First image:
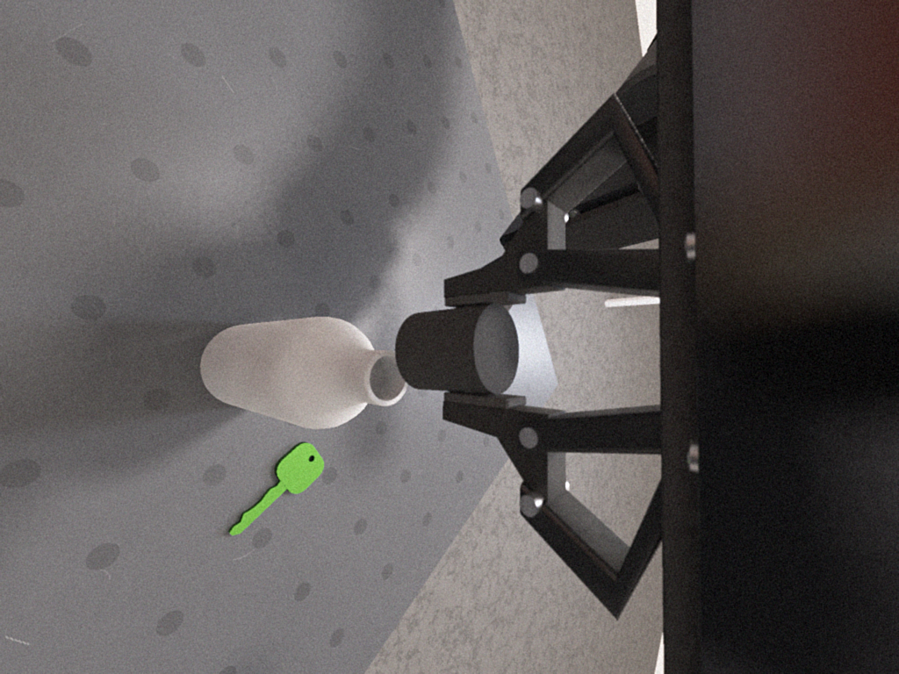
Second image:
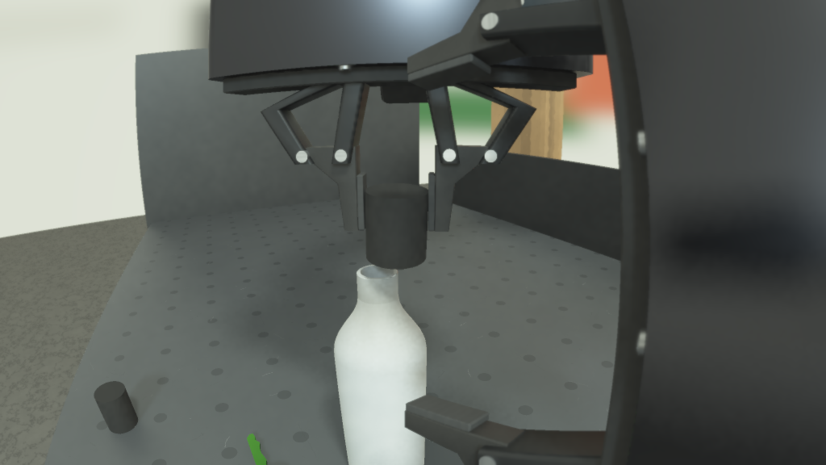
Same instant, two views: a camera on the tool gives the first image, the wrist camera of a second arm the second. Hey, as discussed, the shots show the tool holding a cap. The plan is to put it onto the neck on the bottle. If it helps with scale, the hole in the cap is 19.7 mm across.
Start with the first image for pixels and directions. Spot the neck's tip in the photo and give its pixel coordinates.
[388, 378]

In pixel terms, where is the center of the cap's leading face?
[422, 350]

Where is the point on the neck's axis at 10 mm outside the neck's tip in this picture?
[409, 379]

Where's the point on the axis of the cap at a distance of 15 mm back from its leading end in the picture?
[460, 349]

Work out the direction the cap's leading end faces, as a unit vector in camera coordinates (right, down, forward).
[-0.79, 0.05, 0.61]

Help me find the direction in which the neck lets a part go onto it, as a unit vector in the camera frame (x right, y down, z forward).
[-0.75, 0.02, 0.67]

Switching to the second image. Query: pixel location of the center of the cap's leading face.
[396, 256]

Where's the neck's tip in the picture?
[377, 271]

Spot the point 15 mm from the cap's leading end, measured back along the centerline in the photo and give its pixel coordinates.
[396, 221]

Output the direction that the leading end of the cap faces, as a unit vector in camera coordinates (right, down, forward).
[-0.03, 0.94, 0.34]

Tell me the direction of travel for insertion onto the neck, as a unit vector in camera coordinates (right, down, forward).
[0.00, 0.96, 0.27]

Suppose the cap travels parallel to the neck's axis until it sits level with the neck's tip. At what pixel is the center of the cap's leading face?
[396, 277]

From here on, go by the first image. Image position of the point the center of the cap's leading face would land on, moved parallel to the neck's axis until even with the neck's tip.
[403, 350]

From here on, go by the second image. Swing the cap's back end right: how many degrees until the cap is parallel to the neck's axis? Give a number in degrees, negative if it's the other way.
-1

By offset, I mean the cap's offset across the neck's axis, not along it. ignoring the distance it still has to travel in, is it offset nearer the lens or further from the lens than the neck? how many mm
nearer the lens, 7.0 mm

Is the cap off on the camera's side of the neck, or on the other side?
the camera's side

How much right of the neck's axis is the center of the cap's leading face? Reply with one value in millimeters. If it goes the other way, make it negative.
8.0

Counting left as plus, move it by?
8.0 mm

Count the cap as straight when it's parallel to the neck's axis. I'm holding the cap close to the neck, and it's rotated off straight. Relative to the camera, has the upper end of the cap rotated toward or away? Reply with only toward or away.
toward

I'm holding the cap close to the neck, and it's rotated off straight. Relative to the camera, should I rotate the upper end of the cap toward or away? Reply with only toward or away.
away

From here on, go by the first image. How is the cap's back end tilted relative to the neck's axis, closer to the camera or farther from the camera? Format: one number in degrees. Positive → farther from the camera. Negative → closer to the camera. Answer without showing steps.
4
